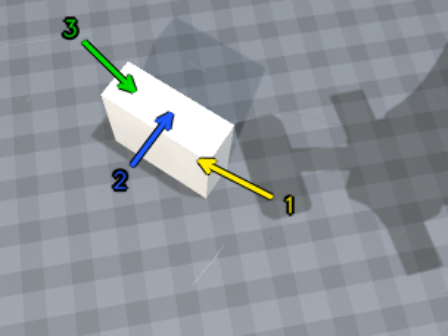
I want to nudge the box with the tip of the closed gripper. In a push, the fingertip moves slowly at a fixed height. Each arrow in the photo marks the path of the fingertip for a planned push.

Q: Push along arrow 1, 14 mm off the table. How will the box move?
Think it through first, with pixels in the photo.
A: The push goes from (270, 196) to (200, 161).
In the photo, it goes mostly left.
The center of mass is at (169, 133). Projected to the push's height, it's at (170, 145).
The push's line passes through the center of mass.
Pushing left, through the center of mass, slides it with almost no turn.
Answer: It slides along with almost no turn.
